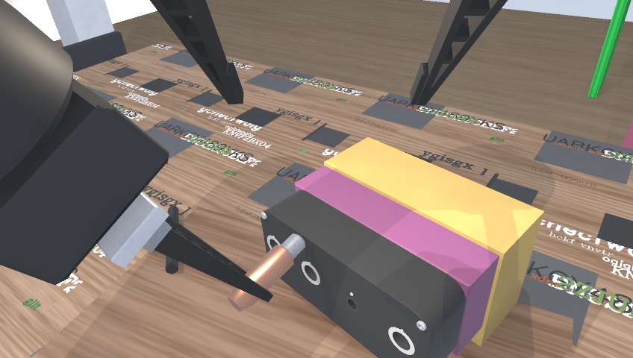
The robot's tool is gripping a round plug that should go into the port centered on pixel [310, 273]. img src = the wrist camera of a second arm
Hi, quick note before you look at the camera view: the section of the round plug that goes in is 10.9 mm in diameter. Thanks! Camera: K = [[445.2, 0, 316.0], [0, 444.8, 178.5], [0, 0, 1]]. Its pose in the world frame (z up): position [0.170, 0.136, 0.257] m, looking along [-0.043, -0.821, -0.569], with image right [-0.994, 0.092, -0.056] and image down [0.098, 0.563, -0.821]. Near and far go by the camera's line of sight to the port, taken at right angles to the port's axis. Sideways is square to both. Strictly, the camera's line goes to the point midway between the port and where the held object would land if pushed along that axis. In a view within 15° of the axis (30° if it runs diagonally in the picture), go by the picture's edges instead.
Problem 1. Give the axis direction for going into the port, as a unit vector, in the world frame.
[-0.78, -0.62, 0.00]
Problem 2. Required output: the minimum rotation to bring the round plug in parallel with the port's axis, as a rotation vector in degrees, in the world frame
[6, -7, -5]
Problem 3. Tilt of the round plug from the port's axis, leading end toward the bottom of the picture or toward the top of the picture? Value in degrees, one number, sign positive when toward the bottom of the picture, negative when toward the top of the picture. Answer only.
-10
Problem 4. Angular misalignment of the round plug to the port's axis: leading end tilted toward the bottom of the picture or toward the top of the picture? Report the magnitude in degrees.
Up, 10 deg
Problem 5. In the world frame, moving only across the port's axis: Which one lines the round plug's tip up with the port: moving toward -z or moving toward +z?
-z
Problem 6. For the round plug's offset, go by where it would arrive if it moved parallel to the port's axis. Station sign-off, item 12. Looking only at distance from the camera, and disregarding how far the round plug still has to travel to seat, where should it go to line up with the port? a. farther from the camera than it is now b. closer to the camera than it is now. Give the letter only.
a
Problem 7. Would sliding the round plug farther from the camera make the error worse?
No
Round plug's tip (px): x=300, y=239
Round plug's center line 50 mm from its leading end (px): x=238, y=300
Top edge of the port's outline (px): x=305, y=265
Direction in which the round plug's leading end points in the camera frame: [0.64, -0.58, 0.51]
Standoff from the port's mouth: 3 mm
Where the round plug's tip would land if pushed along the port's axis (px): x=303, y=236
